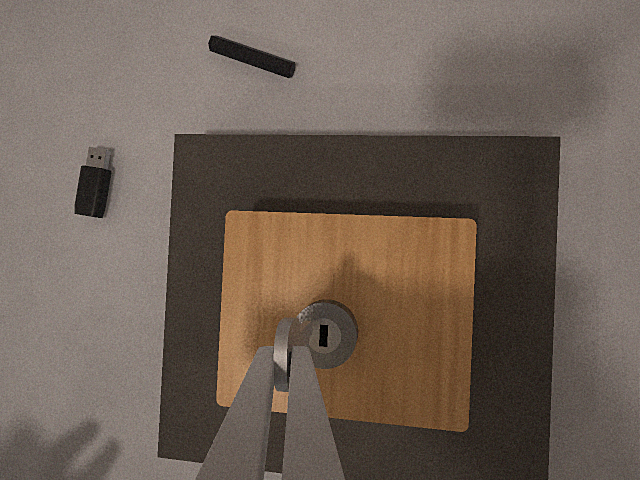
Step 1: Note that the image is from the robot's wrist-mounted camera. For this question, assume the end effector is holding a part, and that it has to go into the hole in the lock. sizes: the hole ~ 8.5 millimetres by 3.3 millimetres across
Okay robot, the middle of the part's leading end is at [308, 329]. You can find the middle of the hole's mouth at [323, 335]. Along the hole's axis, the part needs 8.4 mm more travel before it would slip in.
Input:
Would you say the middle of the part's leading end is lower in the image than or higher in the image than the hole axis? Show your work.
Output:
Leading end at [308, 329], hole at [323, 335]
Gap along the axis ≈ 8.4 mm
Pushed straight in, it lands at [312, 325]
Its miss has a component of 9.6 px toward the top of the picture
Scale that way ≈ 2.54 px/mm
Offset = 9.6 / 2.54 = 3.8 mm
Final answer: Higher
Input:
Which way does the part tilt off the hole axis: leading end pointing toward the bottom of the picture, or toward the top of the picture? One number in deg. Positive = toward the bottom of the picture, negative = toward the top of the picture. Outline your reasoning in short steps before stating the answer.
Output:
Leading end at [308, 329]
30 mm back along its center line: [292, 348]
If it were straight, that would be at [292, 348]
The difference has a component of 0.7 px toward the top of the picture
At about 3.31 px/mm, that's 0.7 / 3.31 = 0.2 mm
Its rear end leans asin(0.2 / 30) = 0° that way
Final answer: 0
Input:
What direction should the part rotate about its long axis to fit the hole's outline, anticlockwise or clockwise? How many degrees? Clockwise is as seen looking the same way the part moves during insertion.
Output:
Clockwise, 2°
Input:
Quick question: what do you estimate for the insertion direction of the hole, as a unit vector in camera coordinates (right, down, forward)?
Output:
[0.15, 0.03, 0.99]
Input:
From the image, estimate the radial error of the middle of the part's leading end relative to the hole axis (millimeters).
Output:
5.8 mm
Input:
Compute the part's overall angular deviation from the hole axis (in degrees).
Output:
1°
